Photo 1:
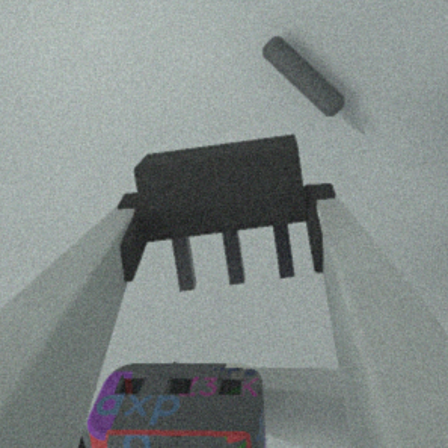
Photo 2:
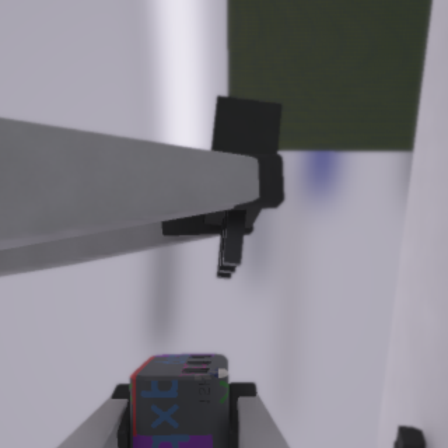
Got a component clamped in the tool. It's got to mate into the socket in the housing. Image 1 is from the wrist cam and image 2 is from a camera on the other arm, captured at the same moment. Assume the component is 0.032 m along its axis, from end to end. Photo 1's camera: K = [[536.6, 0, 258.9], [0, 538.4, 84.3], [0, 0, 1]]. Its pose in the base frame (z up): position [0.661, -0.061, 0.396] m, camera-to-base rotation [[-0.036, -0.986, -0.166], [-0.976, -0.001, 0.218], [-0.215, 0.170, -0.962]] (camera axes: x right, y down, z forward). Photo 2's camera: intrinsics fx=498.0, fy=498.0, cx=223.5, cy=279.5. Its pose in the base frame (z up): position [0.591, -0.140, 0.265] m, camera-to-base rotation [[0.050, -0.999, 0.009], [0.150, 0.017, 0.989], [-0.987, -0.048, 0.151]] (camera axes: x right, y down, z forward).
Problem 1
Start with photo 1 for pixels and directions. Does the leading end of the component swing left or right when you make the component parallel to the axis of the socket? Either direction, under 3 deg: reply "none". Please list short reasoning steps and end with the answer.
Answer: Leading end at (237, 280)
30 mm back along its center line: (219, 159)
If it were straight, that would be at (229, 162)
The difference has a component of 9.4 px left
At about 4.35 px/mm, that's 9.4 / 4.35 = 2.2 mm
Its tail end leans asin(2.2 / 30) = 4° that way, so its leading end points right
=> left
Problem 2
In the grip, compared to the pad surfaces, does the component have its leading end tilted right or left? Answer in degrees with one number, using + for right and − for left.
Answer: 5
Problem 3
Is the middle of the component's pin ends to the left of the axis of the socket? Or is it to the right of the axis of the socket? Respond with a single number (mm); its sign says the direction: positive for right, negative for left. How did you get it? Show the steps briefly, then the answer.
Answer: Leading end at (237, 280), socket at (180, 383)
Gap along the axis ≈ 22.5 mm
Pushed straight in, it lands at (242, 361)
Its miss has a component of 64.3 px right
Scale that way ≈ 4.15 px/mm
Offset = 64.3 / 4.15 = 15.5 mm
=> 15.5
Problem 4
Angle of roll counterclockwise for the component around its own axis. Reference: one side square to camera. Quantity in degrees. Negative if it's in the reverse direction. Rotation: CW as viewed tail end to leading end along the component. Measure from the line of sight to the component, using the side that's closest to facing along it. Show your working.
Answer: Across its leading end, its midline runs from (180, 288) to (294, 273)
Square to the camera, that would run from (180, 291) to (293, 270)
So it's rolled about 7° clockwise
=> -7
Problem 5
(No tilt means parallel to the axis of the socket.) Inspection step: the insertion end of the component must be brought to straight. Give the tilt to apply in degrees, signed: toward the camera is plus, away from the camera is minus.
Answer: -7°
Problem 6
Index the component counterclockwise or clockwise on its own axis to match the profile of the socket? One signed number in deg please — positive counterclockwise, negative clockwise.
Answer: -4
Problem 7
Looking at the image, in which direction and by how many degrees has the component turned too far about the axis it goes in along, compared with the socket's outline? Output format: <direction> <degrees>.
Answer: counterclockwise 4
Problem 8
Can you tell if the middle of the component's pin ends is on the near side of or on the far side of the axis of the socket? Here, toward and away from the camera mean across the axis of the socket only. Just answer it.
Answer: far side
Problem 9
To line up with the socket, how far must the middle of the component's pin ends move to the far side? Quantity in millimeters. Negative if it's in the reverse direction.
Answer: -4.3
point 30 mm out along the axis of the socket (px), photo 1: (169, 270)
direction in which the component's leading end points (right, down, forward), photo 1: [0.14, 0.98, 0.11]
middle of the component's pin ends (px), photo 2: (227, 271)
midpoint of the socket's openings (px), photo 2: (198, 362)
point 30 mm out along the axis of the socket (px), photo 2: (197, 244)
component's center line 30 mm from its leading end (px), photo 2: (239, 144)
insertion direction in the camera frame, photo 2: [0.01, 1.00, -0.02]
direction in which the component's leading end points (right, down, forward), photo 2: [-0.10, 0.99, -0.12]
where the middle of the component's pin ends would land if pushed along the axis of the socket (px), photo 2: (228, 371)
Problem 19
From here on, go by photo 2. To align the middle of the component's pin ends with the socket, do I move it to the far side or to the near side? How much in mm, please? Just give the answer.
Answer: far side, 14.4 mm
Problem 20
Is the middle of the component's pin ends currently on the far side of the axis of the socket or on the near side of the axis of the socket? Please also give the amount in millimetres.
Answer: near side, 14.4 mm
